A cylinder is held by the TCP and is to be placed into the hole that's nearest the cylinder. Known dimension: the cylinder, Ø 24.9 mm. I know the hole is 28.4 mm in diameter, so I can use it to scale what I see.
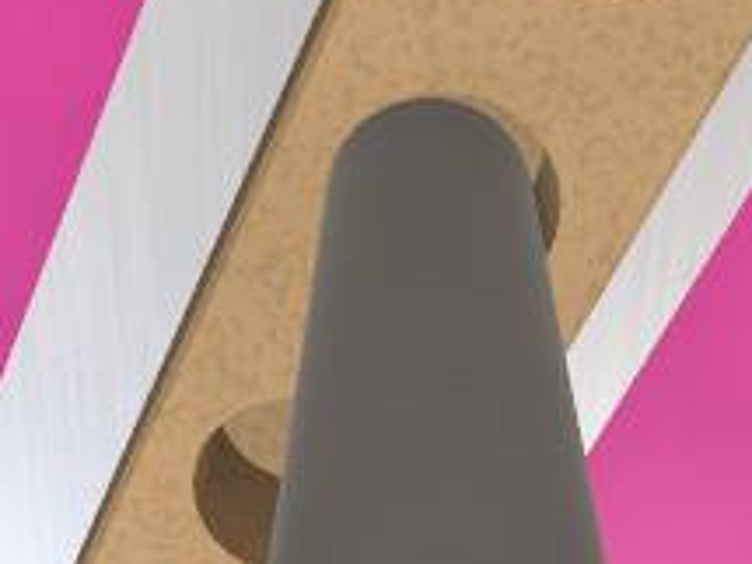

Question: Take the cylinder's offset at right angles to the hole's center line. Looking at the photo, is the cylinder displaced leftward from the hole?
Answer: Yes

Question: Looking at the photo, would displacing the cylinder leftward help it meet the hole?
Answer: No

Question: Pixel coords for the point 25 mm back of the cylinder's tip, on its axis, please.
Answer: (430, 283)

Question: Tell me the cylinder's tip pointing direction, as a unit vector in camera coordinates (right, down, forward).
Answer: [-0.02, -0.51, 0.86]

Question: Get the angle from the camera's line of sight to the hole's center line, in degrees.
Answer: 20

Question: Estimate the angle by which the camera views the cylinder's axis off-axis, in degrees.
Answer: 20

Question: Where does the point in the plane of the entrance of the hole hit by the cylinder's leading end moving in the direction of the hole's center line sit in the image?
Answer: (429, 198)

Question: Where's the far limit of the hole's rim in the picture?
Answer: (447, 315)

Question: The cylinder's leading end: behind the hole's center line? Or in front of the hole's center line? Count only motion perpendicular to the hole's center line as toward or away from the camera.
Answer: in front

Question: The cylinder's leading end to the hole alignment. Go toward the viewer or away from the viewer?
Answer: away

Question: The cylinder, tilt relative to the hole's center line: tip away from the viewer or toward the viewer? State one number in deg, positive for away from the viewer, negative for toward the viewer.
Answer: -1

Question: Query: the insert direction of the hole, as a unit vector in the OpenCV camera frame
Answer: [-0.02, -0.50, 0.87]

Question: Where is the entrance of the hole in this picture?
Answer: (444, 208)

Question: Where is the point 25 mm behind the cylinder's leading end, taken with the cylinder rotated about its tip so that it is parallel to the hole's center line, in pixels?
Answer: (430, 280)

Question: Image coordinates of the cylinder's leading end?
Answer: (429, 199)
